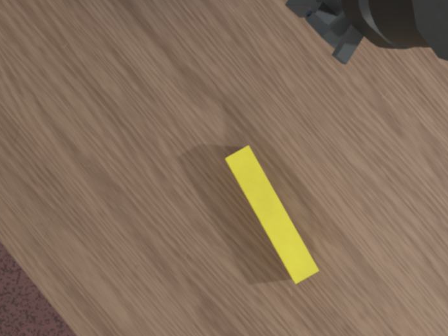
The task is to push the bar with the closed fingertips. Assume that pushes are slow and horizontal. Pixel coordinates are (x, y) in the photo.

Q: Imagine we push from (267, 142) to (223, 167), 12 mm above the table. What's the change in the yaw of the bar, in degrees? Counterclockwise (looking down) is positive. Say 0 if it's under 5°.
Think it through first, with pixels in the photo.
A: In the photo, it goes mostly left.
The center of mass is at (271, 213).
The push's line passes above the center of mass.
Pushing left, above the center of mass, turns it counterclockwise.
Answer: 26
